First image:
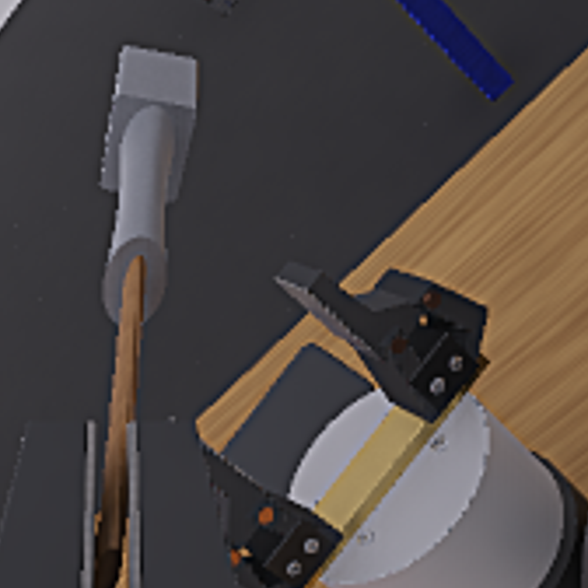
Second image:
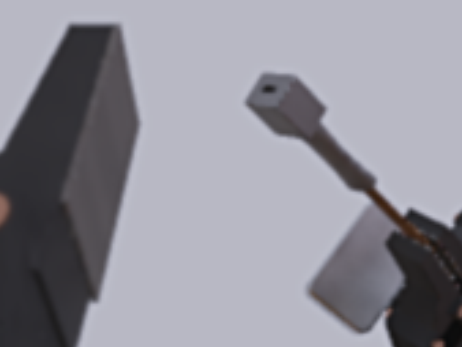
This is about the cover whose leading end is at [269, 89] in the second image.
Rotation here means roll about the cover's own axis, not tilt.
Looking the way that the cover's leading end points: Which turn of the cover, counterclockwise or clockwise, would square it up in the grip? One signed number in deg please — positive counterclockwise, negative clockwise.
+9
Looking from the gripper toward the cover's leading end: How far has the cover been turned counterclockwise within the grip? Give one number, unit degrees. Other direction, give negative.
-9
